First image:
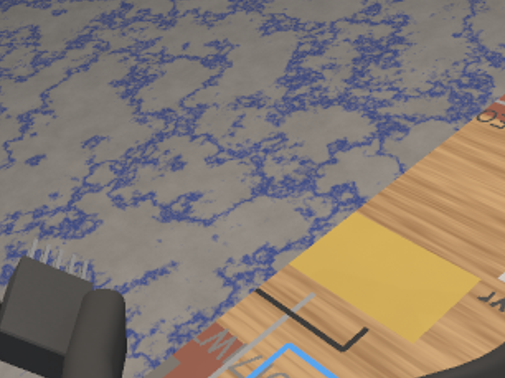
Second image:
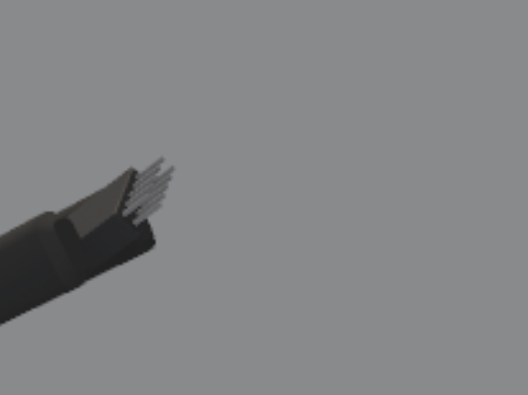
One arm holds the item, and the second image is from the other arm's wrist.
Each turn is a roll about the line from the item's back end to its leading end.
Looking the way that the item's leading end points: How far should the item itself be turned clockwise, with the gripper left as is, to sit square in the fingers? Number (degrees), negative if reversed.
-29

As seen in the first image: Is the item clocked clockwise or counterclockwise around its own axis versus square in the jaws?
Clockwise

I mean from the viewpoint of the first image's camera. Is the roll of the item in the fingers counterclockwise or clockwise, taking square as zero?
Clockwise

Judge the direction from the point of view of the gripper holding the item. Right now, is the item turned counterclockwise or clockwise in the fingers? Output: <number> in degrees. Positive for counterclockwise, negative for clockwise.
-29
